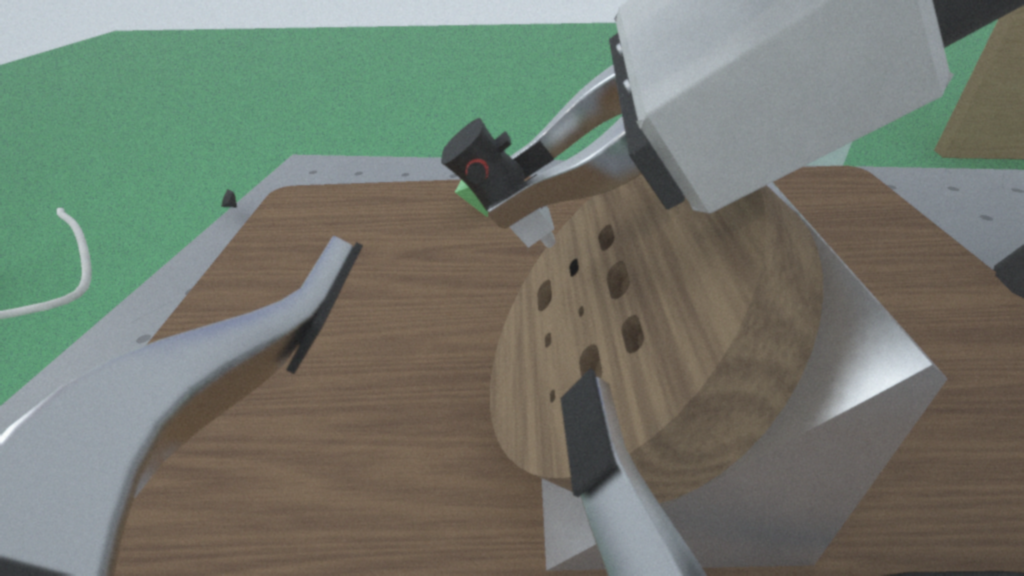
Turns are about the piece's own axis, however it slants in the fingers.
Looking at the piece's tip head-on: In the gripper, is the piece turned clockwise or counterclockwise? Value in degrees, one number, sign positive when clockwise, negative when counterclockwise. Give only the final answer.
+11
